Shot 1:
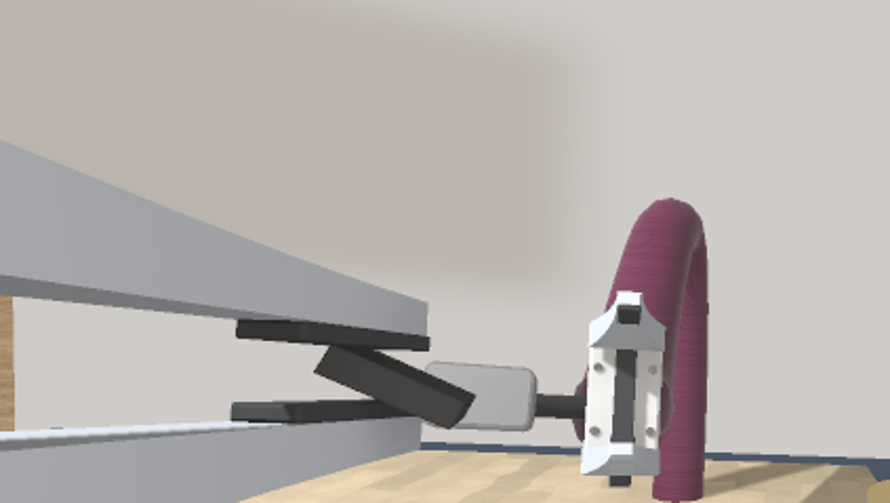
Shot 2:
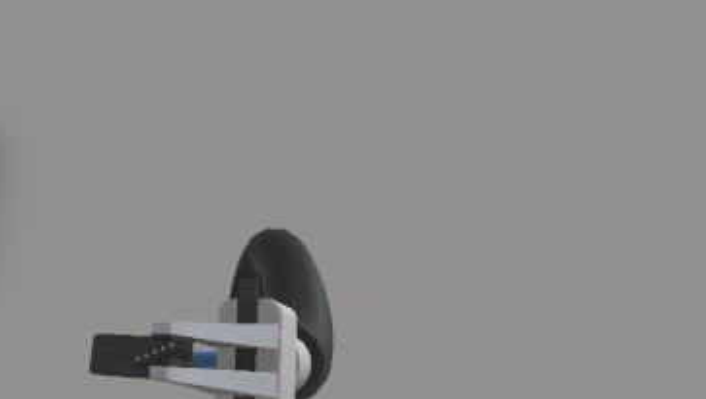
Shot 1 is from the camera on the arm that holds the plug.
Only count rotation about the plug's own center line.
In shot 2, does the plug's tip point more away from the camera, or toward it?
Toward
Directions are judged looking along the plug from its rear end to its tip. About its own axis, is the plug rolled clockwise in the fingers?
Yes
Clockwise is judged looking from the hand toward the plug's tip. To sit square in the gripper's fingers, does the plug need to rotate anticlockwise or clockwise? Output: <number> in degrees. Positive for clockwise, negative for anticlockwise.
-25
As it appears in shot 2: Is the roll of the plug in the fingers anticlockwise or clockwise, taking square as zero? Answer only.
Anticlockwise
